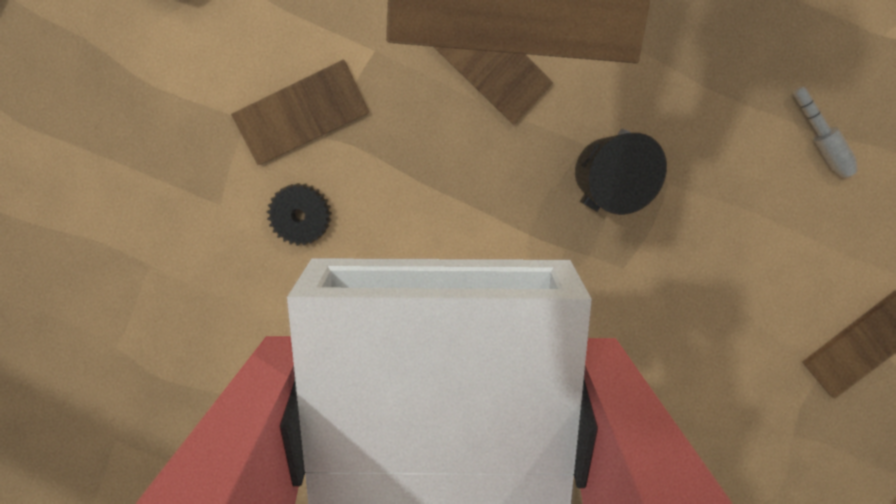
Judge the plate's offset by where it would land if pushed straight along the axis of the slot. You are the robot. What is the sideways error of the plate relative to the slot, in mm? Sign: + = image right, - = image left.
+9.0 mm
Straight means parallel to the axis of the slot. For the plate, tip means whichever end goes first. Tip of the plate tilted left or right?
Left
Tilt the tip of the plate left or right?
Right
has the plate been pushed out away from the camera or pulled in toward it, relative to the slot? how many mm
pulled in toward the camera, 1.7 mm
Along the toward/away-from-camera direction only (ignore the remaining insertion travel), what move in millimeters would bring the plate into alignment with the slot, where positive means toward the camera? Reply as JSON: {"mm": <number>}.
{"mm": -1.7}
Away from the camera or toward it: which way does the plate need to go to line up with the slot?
away
